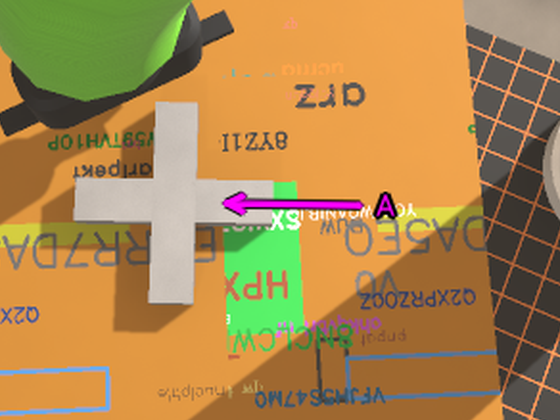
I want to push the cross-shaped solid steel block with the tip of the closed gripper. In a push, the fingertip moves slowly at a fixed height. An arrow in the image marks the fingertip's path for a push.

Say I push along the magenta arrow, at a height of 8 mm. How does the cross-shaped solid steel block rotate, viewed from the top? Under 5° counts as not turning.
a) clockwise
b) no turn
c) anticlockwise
b
